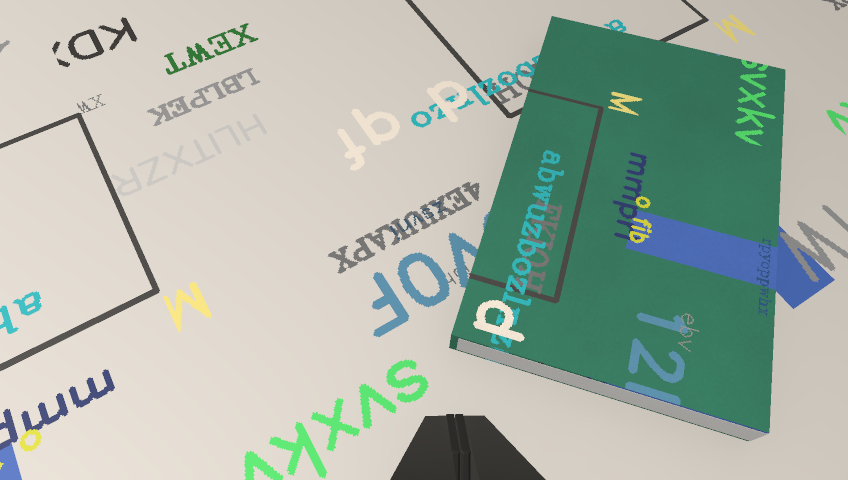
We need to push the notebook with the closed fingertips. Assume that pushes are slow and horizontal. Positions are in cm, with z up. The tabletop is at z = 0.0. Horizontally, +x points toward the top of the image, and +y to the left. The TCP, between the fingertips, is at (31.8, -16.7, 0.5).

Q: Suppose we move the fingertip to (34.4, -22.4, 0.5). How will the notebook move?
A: It slides, and turns counterclockwise by about 15° (seen from above).

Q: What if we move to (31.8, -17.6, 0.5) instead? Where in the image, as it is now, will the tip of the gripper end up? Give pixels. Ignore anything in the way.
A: (491, 428)
